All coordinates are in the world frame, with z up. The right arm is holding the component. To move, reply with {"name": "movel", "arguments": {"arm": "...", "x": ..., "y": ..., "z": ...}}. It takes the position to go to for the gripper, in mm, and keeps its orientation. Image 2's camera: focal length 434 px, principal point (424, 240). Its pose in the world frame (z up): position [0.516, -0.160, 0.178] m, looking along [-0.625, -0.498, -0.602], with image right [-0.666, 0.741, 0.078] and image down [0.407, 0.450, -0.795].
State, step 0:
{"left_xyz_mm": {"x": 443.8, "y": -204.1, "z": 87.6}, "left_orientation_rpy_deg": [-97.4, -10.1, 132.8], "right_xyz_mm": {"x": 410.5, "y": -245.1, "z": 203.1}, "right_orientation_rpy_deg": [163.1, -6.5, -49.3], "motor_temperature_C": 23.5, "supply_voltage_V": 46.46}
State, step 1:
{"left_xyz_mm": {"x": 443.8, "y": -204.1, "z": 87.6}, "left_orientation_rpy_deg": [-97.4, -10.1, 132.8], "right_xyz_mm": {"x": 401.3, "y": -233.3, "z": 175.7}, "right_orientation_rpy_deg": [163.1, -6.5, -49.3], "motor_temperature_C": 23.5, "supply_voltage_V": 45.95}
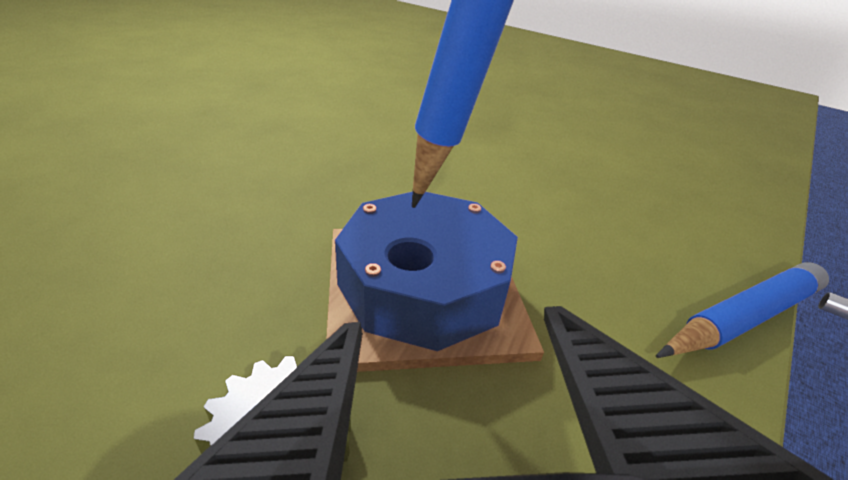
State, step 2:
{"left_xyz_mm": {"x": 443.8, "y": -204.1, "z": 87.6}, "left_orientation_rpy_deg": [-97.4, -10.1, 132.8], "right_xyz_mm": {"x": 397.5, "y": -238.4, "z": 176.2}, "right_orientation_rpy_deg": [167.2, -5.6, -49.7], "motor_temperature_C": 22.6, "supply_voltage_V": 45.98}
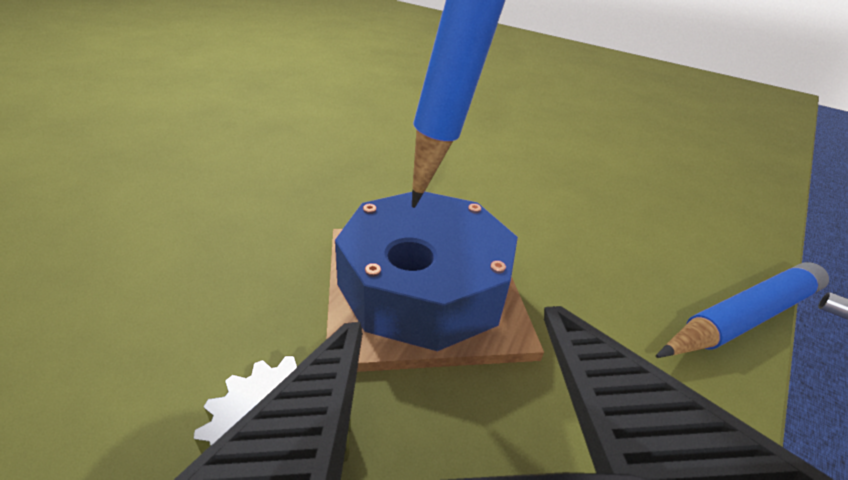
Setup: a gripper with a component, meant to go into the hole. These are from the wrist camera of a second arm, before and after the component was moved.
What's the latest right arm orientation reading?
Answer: [167.2, -5.6, -49.7]
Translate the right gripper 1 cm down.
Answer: {"name": "movel", "arguments": {"arm": "right", "x": 397.5, "y": -238.4, "z": 166.2}}
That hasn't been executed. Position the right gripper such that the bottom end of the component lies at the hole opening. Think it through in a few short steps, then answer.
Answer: Now at {"x": 397.5, "y": -238.4, "z": 176.2}
Move by {"x": -4.8, "y": -3.6, "z": -27.7}
x: 397.5 - 4.8 = 392.7
y: -238.4 - 3.6 = -242.0
z: 176.2 - 27.7 = 148.5
=> {"name": "movel", "arguments": {"arm": "right", "x": 392.7, "y": -242.0, "z": 148.5}}
